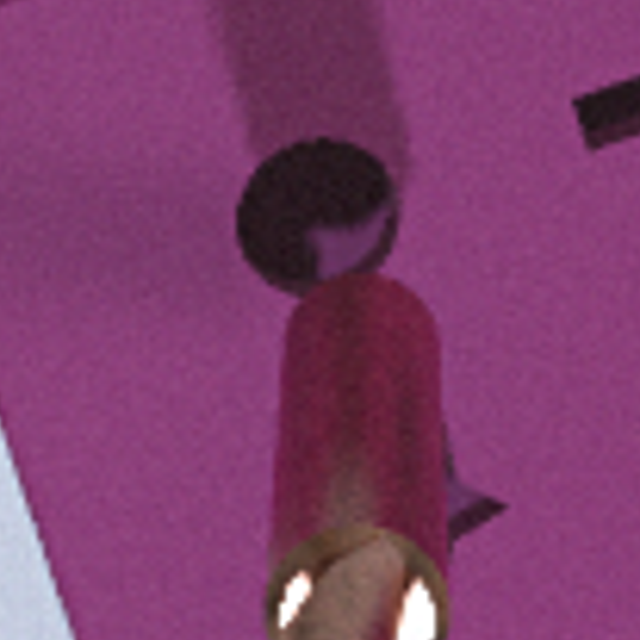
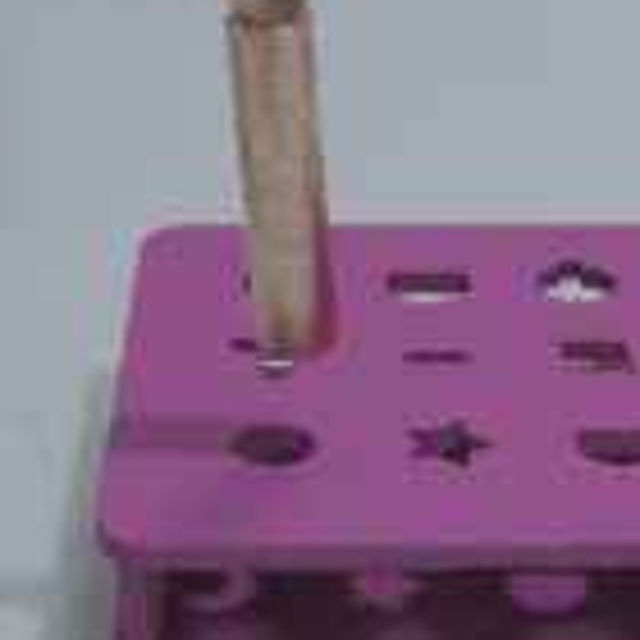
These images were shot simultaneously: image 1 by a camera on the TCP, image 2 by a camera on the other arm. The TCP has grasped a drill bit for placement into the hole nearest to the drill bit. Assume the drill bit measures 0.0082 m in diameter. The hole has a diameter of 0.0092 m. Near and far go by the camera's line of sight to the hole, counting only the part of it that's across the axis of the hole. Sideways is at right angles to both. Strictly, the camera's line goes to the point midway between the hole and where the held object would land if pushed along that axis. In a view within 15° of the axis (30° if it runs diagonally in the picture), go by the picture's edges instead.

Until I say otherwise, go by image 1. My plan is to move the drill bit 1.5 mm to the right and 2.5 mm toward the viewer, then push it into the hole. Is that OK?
Not yet. Tilt the drill bit's back end 9.8° to the right and 6.3° away from the viewer, pivoting on its leading end. Then make that move, and slide it straight in.
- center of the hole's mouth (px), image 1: x=318, y=218
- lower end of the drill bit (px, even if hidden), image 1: x=361, y=342
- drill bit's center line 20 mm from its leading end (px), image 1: x=359, y=480
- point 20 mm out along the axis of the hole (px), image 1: x=392, y=339
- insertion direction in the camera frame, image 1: [-0.19, -0.22, 0.96]
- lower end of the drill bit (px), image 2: x=298, y=343
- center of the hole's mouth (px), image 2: x=273, y=444
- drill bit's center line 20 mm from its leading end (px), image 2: x=282, y=174
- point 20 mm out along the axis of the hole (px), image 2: x=270, y=269
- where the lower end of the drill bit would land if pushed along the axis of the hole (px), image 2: x=299, y=448
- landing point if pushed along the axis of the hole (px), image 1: x=317, y=268
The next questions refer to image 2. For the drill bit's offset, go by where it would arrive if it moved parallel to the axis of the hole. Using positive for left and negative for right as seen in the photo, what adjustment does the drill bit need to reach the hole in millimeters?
+2.7 mm
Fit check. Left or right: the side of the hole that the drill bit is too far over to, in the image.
Right
